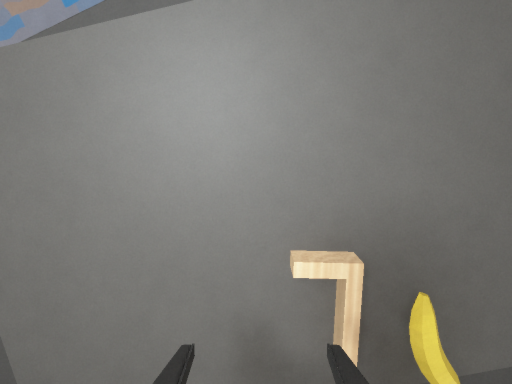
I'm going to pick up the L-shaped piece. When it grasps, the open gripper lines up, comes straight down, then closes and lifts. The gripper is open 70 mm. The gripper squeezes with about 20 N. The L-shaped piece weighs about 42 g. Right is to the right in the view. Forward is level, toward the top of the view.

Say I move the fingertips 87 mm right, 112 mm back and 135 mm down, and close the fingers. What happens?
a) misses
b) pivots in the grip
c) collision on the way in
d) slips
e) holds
a
